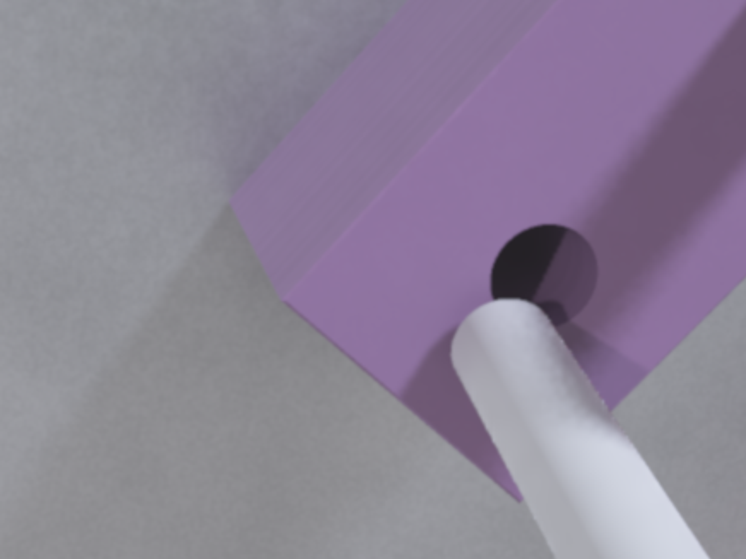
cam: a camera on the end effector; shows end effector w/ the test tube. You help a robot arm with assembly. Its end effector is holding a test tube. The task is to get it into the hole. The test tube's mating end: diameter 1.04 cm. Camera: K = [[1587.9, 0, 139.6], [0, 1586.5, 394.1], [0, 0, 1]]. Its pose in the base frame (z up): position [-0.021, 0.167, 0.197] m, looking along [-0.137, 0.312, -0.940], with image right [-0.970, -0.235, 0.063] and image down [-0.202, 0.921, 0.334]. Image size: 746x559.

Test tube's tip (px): (499, 340)
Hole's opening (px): (543, 277)
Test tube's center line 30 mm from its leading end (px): (602, 513)
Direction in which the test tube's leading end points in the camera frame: [-0.10, -0.52, 0.85]
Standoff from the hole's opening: 1.1 mm
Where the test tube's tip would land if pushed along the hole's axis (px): (496, 337)
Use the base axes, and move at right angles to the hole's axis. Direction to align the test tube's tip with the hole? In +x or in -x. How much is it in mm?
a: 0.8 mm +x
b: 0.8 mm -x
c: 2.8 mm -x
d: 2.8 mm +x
c
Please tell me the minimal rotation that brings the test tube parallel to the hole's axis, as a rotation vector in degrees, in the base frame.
[11, 5, 0]
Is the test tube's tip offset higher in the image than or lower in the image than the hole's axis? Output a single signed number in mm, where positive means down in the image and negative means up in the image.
6.2
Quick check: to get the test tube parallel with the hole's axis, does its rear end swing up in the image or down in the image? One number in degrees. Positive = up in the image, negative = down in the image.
12
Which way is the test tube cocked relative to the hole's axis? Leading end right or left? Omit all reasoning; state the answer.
Left
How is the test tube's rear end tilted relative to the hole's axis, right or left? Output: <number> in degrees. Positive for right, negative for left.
2
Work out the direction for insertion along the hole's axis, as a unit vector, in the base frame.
[0.00, 0.00, -1.00]
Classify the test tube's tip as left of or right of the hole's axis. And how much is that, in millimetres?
Left, 4.4 mm
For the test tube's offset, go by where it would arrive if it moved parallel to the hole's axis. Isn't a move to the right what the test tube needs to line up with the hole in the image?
Yes
